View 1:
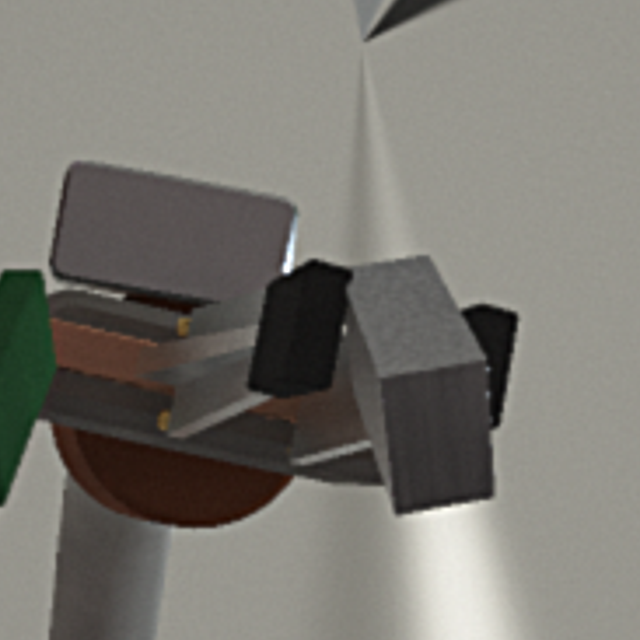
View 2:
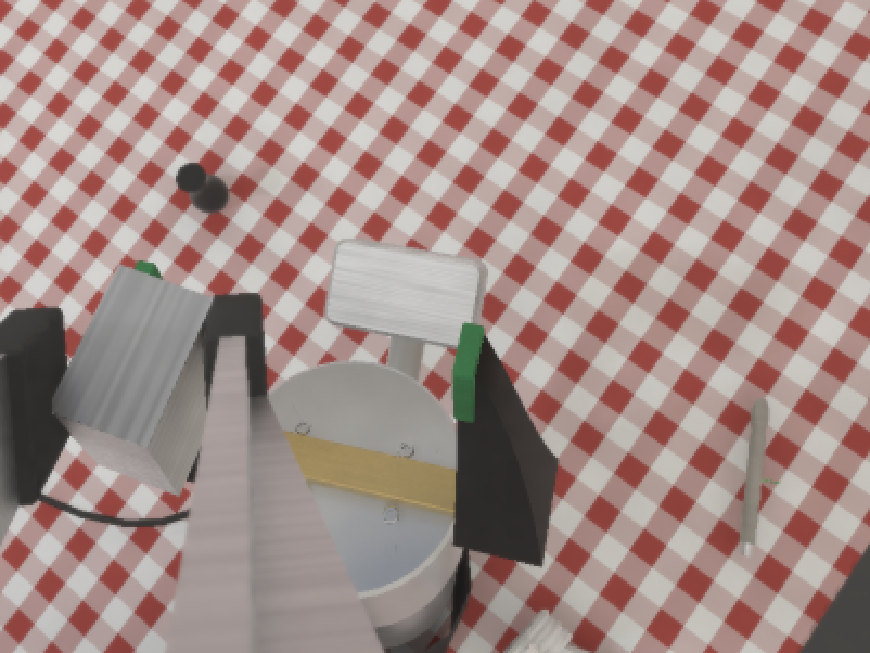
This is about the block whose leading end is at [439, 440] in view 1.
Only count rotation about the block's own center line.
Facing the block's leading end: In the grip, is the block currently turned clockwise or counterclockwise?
Counterclockwise

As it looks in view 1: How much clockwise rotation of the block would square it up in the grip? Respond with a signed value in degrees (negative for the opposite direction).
25

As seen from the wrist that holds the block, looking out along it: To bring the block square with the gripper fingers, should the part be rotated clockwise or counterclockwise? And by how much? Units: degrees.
25 deg counterclockwise
